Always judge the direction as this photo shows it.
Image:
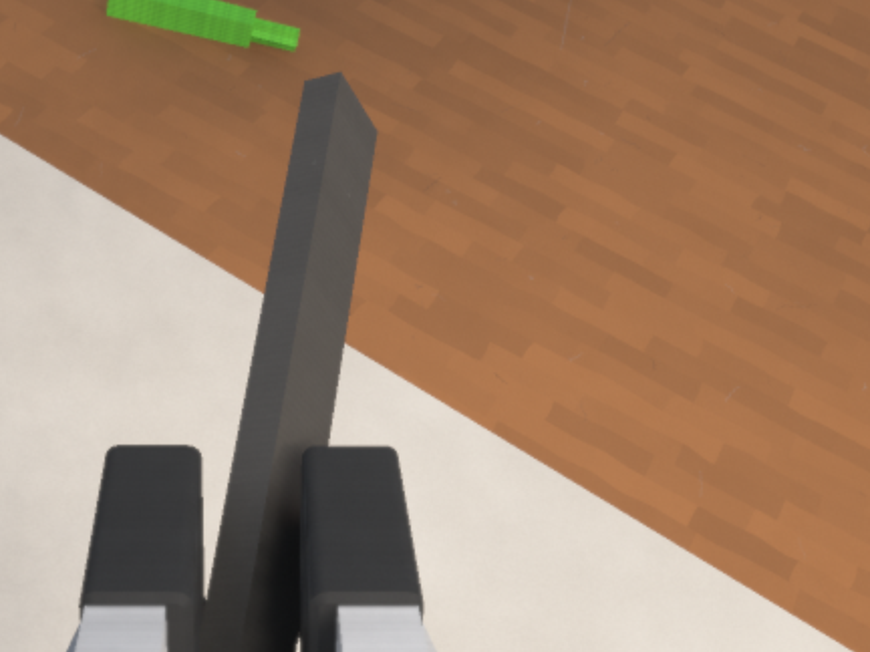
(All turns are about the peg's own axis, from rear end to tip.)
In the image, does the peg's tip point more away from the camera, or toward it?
away

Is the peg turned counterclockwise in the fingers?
yes
